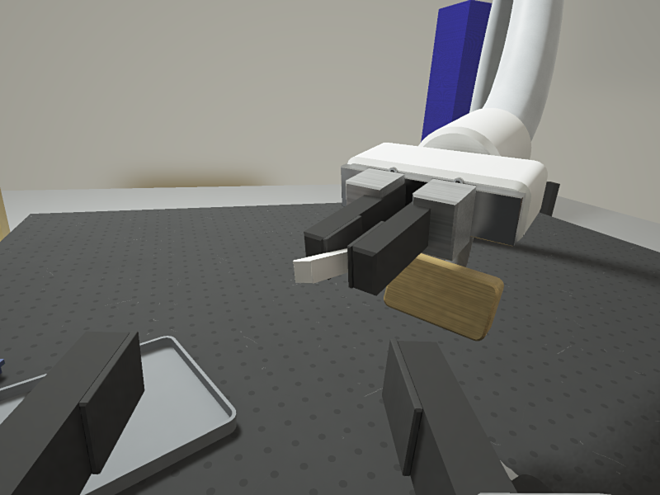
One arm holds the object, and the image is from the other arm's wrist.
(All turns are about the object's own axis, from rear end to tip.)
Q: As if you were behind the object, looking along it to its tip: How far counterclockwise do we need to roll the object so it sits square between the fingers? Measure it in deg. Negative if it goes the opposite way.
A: 16
